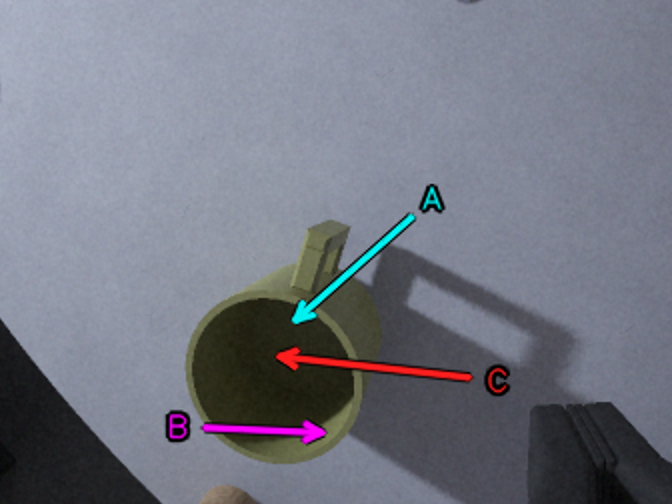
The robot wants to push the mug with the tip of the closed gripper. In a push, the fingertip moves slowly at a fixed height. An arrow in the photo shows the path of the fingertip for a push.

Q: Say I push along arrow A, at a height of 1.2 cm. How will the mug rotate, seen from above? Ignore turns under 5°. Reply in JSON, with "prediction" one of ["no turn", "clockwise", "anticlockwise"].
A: {"prediction": "anticlockwise"}
